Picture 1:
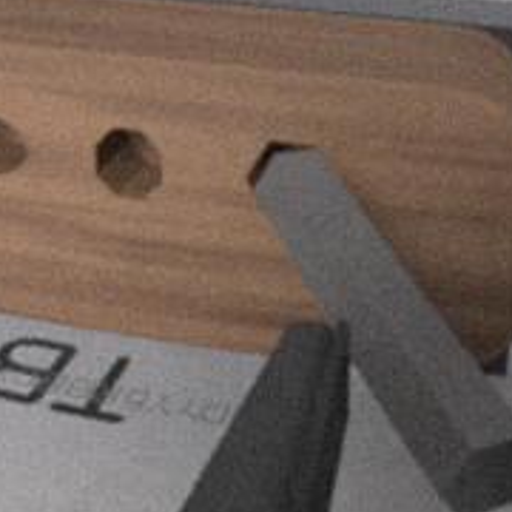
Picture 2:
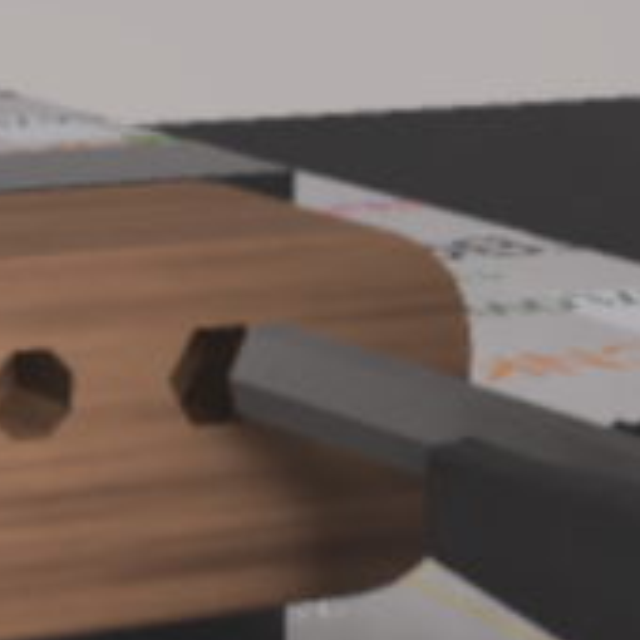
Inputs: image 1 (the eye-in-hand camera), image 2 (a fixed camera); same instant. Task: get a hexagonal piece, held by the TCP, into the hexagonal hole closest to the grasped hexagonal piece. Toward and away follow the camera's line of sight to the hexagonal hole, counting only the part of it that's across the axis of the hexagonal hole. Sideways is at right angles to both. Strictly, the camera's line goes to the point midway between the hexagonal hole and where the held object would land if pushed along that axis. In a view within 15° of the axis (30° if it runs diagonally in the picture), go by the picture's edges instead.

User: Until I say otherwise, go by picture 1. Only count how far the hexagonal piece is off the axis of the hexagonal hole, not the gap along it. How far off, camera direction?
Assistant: 1.8 mm too close to the camera.

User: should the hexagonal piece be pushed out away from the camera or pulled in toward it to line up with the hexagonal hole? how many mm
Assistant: pushed out away from the camera, 1.8 mm

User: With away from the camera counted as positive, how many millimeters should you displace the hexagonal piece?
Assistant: 1.8 mm

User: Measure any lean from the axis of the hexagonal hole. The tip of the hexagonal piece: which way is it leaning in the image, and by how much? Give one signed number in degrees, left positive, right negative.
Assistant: 31.6°

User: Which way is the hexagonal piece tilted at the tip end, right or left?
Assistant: Left
